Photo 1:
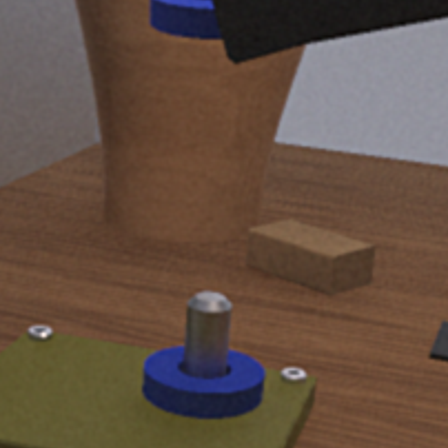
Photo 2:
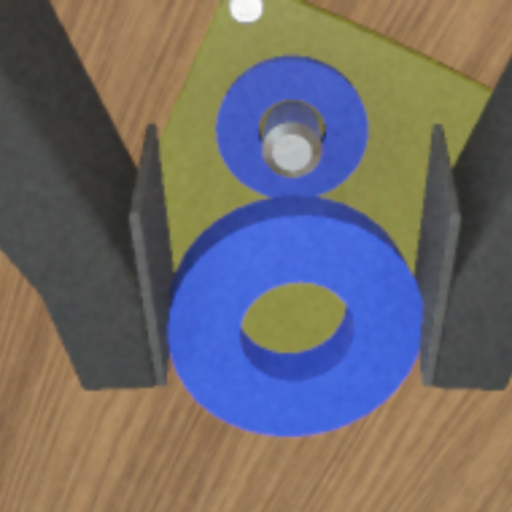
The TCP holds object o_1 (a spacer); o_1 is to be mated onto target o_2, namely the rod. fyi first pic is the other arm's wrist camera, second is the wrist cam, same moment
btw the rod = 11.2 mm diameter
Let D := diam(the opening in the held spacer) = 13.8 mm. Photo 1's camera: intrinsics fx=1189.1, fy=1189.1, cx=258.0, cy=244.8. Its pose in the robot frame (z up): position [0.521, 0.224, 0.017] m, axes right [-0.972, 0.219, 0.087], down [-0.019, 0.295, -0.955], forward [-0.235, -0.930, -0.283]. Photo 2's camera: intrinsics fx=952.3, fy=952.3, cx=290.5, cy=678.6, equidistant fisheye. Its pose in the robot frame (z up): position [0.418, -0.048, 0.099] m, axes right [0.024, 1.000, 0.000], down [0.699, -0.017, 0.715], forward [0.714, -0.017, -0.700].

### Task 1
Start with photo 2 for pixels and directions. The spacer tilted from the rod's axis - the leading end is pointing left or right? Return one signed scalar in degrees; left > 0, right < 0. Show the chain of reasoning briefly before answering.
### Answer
Leading end at (291, 306)
10 mm back along its center line: (300, 344)
If it were straight, that would be at (291, 339)
The difference has a component of 8.5 px right
At about 8.58 px/mm, that's 8.5 / 8.58 = 1.0 mm
Its back end leans asin(1.0 / 10) = 6° that way, so its leading end points left
Answer: +6
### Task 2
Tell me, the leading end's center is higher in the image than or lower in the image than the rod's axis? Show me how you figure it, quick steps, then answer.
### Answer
Leading end at (291, 306), rod at (292, 152)
Gap along the axis ≈ 66.6 mm
Pushed straight on, it lands at (291, 171)
Its miss has a component of 18.5 px down in the image
Scale that way ≈ 4.99 px/mm
Offset = 18.5 / 4.99 = 3.7 mm
Answer: Lower
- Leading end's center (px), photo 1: (216, 25)
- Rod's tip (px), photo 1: (210, 296)
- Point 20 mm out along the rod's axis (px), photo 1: (216, 219)
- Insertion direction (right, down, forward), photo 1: [-0.09, 0.96, 0.28]
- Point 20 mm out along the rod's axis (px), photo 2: (292, 180)
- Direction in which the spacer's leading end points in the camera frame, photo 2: [-0.10, -0.76, 0.64]
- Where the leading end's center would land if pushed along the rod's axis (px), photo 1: (195, 296)
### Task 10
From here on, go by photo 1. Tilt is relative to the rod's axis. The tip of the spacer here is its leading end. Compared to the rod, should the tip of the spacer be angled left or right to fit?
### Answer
Left.
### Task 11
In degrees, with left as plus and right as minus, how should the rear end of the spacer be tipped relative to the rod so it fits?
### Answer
-3°
